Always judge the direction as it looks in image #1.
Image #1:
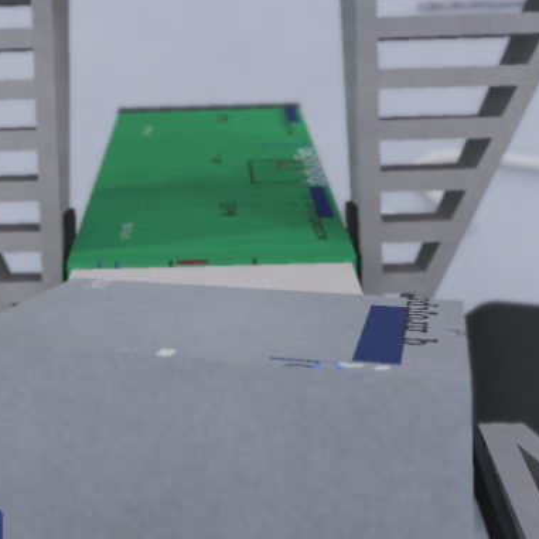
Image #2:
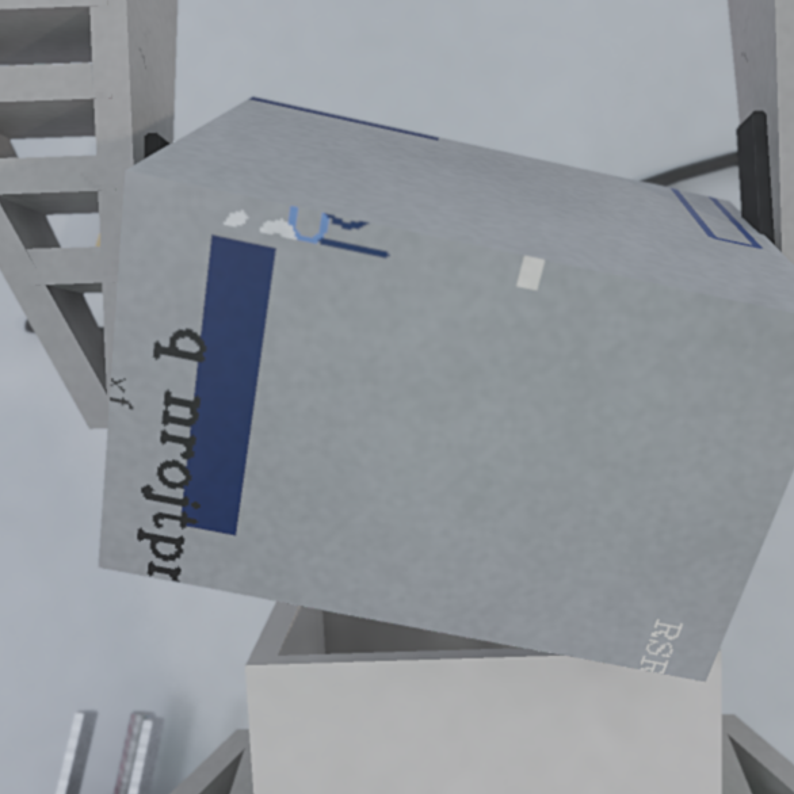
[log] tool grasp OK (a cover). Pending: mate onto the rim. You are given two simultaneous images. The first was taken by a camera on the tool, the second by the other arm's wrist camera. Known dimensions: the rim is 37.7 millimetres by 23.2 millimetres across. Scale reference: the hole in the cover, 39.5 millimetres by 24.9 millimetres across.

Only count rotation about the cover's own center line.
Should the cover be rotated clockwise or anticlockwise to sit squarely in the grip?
anticlockwise
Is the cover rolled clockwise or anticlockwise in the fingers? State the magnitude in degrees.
clockwise, 2°
